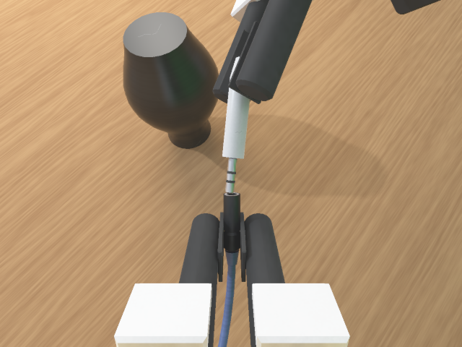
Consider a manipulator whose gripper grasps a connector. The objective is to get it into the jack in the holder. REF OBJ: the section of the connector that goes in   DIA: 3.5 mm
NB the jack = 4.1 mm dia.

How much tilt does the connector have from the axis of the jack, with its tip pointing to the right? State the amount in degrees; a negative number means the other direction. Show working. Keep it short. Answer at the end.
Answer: Tip at (229, 193)
30 mm back along its center line: (237, 115)
If it were straight, that would be at (228, 114)
The difference has a component of 8.5 px to the right
At about 2.65 px/mm, that's 8.5 / 2.65 = 3.2 mm
Its back end leans asin(3.2 / 30) = 6° that way, so its tip points to the left
So: -6

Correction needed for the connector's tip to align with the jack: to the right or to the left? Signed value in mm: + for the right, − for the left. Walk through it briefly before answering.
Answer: Tip at (229, 193), jack at (231, 194)
Gap along the axis ≈ 1.4 mm
Pushed straight in, it lands at (229, 196)
Its miss has a component of 2.4 px to the left
Scale that way ≈ 2.51 px/mm
Offset = 2.4 / 2.51 = 1.0 mm
So: +1.0
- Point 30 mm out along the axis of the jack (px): (231, 118)
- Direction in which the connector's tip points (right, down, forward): [-0.10, 0.99, 0.08]
